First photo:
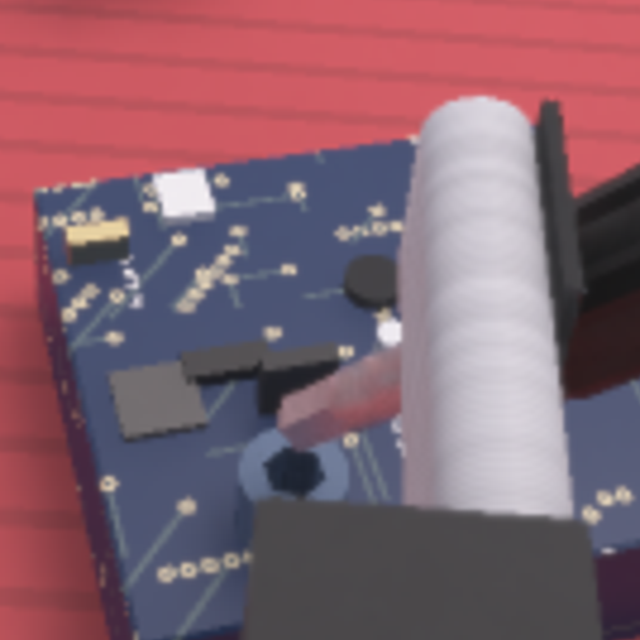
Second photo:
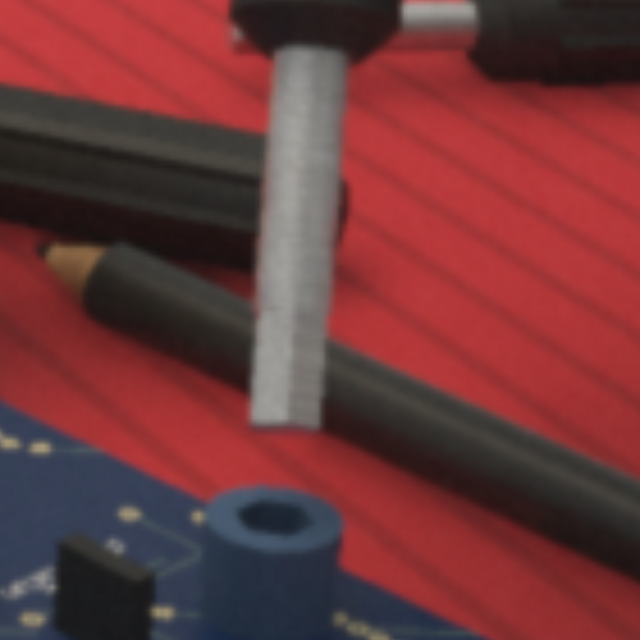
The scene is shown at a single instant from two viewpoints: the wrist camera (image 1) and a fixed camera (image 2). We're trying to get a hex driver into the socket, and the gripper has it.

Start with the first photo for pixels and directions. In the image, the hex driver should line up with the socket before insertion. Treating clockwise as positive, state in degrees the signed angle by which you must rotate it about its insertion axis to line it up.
-17°
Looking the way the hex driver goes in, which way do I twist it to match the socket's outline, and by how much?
Counterclockwise, 17°
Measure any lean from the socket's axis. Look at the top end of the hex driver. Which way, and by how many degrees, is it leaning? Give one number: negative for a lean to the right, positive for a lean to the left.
-30°
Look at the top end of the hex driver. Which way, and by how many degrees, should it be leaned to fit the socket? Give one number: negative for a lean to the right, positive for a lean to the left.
+30°
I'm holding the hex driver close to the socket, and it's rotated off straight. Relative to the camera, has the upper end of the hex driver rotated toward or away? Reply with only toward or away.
toward
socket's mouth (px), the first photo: (294, 471)
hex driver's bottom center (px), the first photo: (300, 423)
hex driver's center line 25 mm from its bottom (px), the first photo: (446, 358)
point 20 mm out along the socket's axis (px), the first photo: (310, 346)
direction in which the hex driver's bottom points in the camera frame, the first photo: [-0.54, 0.39, 0.74]
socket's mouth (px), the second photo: (274, 517)
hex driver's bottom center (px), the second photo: (283, 432)
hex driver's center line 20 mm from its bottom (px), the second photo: (301, 196)
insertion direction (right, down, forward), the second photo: [-0.04, 0.91, 0.42]
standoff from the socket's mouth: 8.0 mm
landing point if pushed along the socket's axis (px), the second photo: (274, 517)
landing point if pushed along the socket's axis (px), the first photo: (294, 471)
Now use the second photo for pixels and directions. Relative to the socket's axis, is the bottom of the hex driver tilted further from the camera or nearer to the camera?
nearer
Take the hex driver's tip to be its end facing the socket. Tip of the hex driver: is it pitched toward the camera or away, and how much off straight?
Toward, 35°
